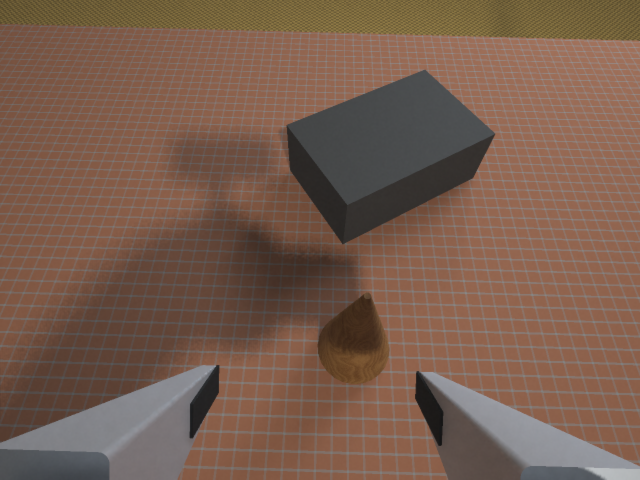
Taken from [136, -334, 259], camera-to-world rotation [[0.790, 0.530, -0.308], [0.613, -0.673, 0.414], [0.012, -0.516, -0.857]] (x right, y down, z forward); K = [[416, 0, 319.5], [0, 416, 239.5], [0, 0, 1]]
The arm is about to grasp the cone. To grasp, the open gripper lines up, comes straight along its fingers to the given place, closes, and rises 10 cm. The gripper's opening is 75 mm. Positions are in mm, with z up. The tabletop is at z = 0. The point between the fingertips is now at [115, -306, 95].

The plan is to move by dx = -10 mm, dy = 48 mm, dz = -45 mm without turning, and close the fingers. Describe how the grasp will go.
It's held firmly, and lifts cleanly.

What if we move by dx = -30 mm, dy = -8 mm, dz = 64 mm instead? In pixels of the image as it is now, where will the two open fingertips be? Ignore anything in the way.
[69, 275] and [351, 283]

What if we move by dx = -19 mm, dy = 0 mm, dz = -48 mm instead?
[211, 377] and [362, 381]
